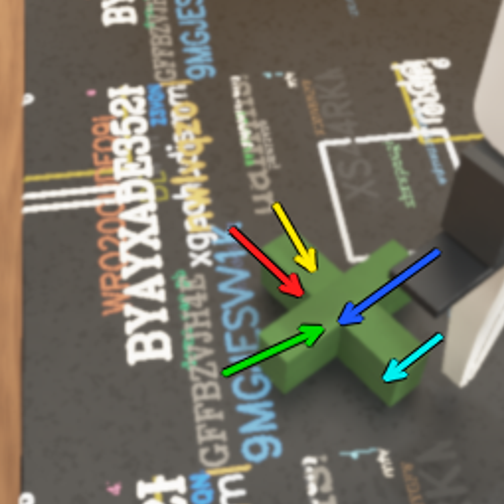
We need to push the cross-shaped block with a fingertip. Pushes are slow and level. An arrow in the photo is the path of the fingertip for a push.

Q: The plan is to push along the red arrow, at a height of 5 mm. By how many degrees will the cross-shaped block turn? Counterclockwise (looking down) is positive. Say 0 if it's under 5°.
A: 0
